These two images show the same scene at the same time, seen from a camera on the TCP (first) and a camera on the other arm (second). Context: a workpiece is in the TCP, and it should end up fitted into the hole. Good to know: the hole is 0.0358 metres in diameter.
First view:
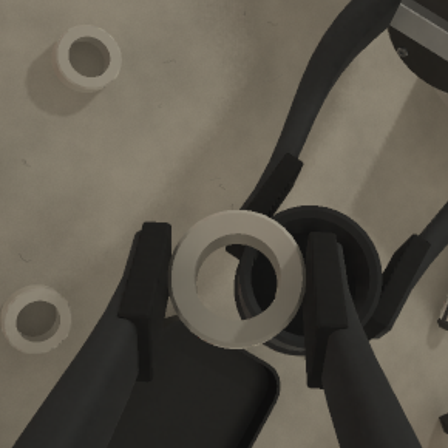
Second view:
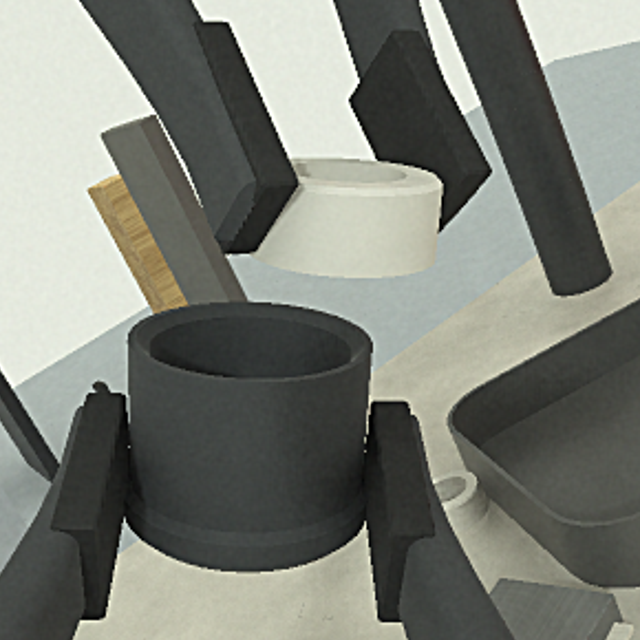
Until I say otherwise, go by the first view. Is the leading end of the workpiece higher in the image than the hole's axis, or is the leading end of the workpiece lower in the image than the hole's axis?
Lower
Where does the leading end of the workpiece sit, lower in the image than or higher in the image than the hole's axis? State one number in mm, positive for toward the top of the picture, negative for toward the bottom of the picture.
-4
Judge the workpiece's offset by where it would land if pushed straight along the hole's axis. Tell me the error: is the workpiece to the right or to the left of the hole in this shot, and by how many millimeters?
To the left, 22 millimeters
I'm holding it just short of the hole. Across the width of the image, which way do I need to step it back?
To the right.
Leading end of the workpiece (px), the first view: (237, 283)
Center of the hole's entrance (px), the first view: (311, 275)
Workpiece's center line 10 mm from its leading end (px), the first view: (237, 278)
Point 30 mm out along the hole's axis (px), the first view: (325, 259)
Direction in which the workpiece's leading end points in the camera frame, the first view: [-0.10, 0.24, 0.97]
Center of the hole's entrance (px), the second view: (251, 337)
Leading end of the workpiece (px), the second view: (341, 252)
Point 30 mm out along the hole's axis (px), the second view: (256, 164)
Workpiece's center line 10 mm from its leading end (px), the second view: (344, 199)
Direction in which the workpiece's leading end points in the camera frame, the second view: [-0.05, 0.93, 0.37]
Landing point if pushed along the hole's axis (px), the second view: (337, 313)
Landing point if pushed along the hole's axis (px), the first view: (236, 288)
